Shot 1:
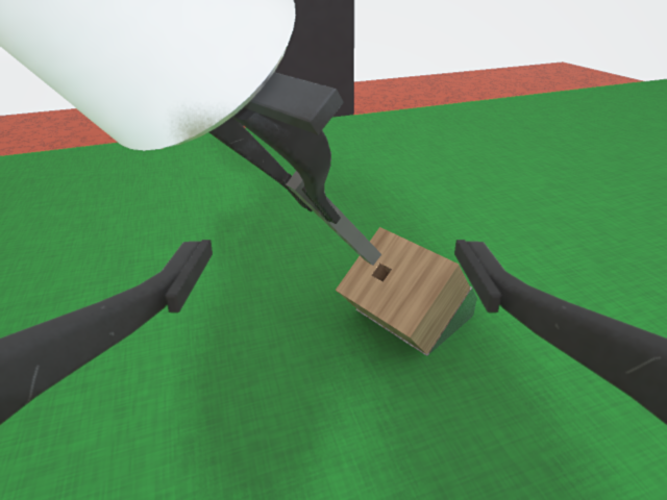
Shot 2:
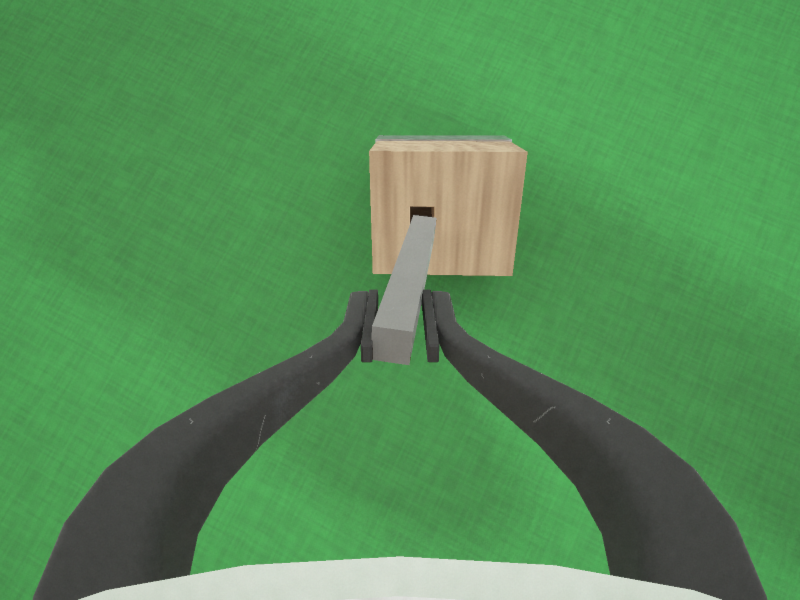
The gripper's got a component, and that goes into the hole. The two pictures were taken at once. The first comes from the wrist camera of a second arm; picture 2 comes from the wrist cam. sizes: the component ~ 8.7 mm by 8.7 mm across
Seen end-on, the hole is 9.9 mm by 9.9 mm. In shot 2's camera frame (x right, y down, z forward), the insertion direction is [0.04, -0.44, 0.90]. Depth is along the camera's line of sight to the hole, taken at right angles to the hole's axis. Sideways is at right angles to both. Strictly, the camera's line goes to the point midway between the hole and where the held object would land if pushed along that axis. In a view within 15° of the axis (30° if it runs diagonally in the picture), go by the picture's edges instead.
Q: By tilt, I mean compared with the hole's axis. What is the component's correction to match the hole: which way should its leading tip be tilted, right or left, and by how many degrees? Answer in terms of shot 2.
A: Left, 6 degrees

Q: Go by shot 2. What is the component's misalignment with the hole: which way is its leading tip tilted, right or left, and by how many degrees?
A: Right, 6 degrees

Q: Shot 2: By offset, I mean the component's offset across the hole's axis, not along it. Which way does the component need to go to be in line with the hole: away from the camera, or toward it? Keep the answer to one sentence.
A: It needs to go away from the camera.

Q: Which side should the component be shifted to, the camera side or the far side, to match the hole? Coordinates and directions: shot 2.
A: The far side, 1.8 mm.

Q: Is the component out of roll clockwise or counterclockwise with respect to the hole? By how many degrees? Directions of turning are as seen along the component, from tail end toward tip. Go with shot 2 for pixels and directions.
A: 5° clockwise

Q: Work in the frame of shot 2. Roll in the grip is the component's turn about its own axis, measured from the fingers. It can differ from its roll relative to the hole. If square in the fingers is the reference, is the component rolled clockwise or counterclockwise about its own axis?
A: clockwise

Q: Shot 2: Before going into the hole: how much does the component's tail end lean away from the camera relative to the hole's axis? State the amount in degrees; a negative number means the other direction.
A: +1

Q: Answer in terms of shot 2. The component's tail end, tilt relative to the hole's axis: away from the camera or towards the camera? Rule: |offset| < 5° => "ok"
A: ok

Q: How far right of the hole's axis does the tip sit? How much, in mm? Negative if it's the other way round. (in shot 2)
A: +0.7

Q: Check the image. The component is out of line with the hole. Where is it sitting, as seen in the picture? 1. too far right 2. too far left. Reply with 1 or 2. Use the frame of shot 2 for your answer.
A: 1
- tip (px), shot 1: [372, 257]
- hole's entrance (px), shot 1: [381, 272]
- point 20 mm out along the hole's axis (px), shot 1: [369, 258]
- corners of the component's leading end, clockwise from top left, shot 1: [372, 248], [382, 254], [373, 265], [363, 259]
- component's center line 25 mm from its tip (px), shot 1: [352, 236]
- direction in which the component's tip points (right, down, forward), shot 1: [0.52, 0.46, 0.72]
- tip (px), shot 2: [423, 227]
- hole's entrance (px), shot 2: [421, 218]
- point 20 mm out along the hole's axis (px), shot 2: [422, 233]
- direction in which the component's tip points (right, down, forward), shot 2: [0.14, -0.46, 0.88]
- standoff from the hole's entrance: 19.1 mm
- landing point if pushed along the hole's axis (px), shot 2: [423, 214]
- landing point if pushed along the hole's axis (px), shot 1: [383, 270]
